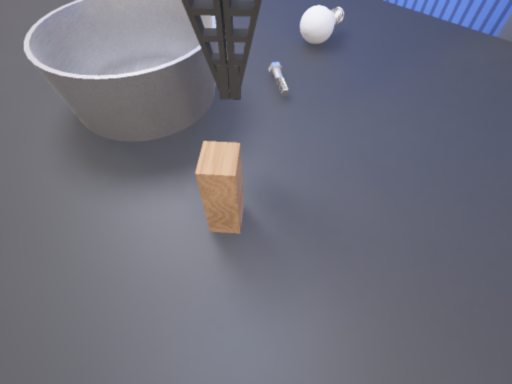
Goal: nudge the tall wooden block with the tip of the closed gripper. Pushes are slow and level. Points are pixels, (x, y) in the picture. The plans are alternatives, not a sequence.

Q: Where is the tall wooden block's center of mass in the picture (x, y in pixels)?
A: (223, 191)

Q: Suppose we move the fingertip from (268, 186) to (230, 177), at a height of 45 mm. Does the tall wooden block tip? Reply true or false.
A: true

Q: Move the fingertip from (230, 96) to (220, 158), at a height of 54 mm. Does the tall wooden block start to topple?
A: Yes
